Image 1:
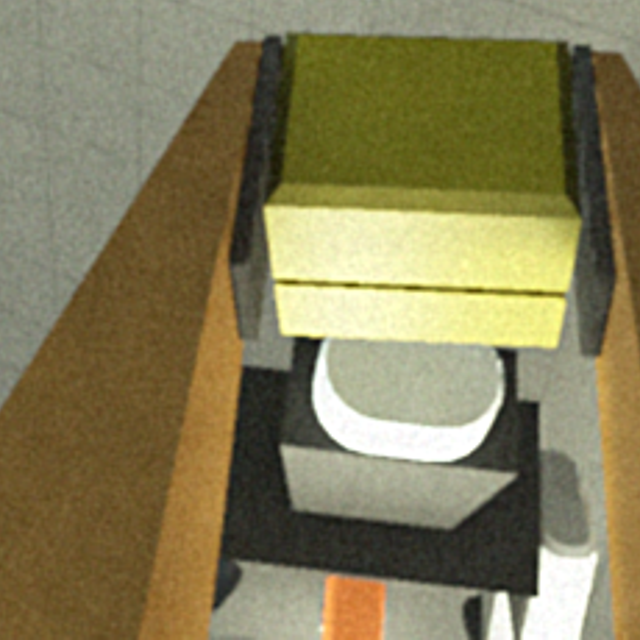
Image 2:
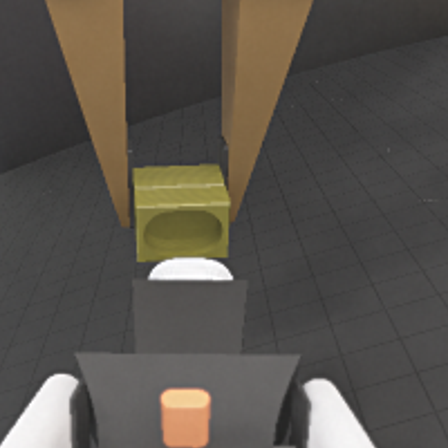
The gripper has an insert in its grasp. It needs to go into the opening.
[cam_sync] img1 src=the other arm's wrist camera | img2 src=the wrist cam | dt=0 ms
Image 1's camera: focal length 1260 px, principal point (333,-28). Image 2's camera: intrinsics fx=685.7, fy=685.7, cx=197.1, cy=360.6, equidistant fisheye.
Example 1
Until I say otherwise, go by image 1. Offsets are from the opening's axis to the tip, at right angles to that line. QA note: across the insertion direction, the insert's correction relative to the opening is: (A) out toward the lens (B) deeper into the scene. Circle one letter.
B

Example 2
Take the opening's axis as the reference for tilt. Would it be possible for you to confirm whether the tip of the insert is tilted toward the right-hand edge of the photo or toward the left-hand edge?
It is tilted toward the right-hand edge.

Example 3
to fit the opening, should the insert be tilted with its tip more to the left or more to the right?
left

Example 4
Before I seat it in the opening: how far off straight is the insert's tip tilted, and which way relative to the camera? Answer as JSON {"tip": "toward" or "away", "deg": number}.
{"tip": "toward", "deg": 3.1}

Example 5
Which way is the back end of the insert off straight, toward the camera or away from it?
Away from the camera, by 3.1°.

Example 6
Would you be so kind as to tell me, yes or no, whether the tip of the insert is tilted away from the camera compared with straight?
No
